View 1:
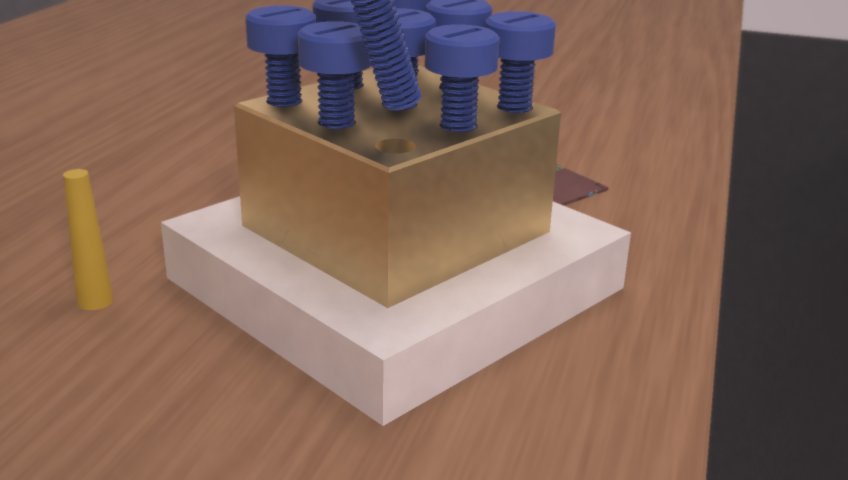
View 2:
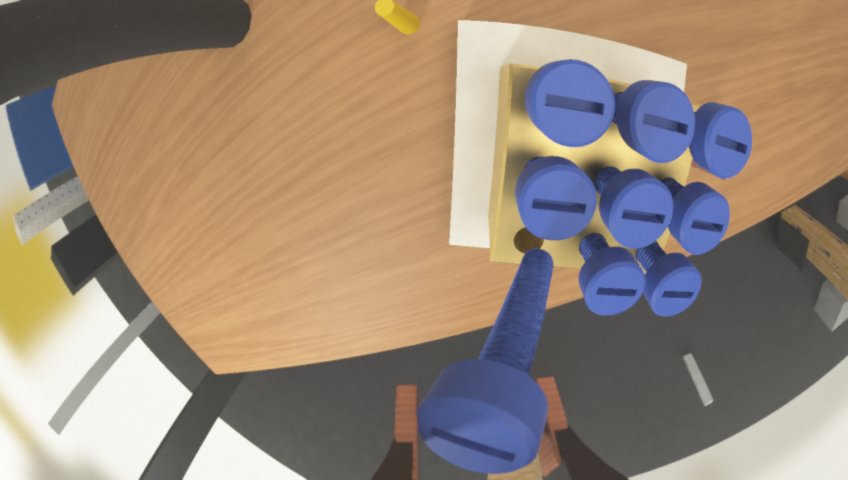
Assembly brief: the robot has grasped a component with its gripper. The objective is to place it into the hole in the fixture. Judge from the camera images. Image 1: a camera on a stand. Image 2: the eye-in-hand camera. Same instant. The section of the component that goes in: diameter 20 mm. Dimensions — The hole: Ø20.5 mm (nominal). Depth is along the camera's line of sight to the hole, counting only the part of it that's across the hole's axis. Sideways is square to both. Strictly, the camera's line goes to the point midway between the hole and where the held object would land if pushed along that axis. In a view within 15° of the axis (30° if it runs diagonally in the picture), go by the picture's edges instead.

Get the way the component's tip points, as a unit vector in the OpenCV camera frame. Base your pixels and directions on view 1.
[0.25, 0.80, 0.55]

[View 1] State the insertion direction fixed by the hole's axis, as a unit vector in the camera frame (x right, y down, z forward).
[-0.02, 0.89, 0.45]

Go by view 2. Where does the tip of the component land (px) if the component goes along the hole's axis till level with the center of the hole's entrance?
(532, 243)

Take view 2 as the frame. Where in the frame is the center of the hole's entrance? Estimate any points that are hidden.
(528, 240)

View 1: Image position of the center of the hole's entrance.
(395, 145)

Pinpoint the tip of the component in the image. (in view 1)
(402, 101)

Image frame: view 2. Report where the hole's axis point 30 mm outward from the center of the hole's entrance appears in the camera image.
(535, 266)

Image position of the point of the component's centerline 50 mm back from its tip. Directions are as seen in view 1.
(374, 7)

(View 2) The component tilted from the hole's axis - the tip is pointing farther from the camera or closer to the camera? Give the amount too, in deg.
farther, 12 degrees

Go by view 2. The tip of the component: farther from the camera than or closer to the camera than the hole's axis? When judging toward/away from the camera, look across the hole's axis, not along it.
farther

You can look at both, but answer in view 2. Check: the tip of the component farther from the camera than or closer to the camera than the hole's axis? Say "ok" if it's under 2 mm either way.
farther

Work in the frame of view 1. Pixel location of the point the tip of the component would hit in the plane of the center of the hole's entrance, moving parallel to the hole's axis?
(402, 145)

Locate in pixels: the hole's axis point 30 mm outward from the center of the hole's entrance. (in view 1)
(396, 88)

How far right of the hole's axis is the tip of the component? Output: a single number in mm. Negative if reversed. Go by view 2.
1.8

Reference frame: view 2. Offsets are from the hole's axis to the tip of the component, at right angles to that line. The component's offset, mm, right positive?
1.8 mm

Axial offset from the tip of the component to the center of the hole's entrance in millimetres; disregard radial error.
23.4 mm

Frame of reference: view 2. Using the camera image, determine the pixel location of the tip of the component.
(537, 262)
